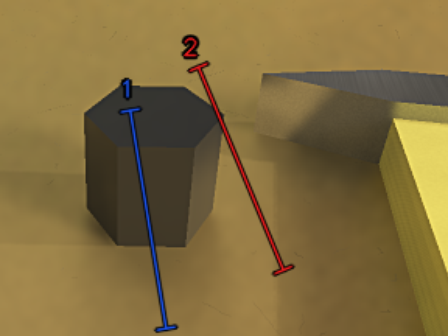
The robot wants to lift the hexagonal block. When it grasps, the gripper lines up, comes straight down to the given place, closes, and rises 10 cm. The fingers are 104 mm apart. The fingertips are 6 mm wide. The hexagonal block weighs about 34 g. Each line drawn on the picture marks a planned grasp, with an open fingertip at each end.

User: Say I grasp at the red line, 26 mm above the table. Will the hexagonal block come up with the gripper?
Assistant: No.
